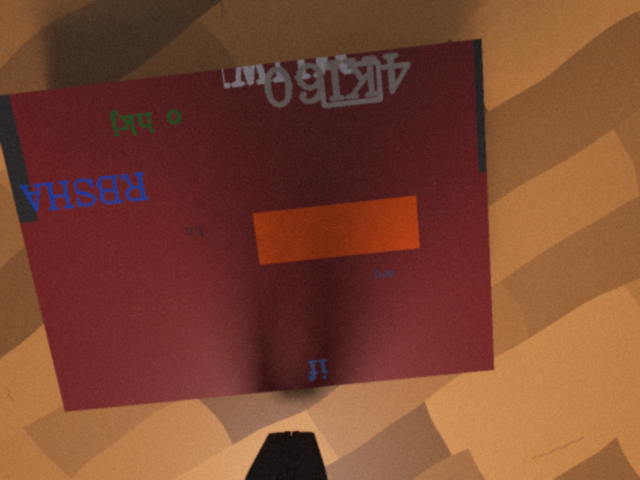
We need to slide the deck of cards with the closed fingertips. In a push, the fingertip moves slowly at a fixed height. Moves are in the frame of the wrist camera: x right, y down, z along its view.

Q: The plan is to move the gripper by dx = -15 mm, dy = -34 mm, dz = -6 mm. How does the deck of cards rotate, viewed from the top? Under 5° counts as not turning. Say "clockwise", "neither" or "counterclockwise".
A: clockwise

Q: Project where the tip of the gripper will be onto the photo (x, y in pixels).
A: (228, 312)

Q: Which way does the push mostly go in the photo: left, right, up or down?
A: up

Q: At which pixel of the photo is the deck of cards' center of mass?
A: (262, 233)

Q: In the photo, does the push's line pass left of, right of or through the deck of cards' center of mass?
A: Left of it

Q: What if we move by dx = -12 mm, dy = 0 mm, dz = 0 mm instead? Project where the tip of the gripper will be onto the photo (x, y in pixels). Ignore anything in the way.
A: (247, 440)

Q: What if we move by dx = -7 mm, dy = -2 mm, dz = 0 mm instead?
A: (265, 431)
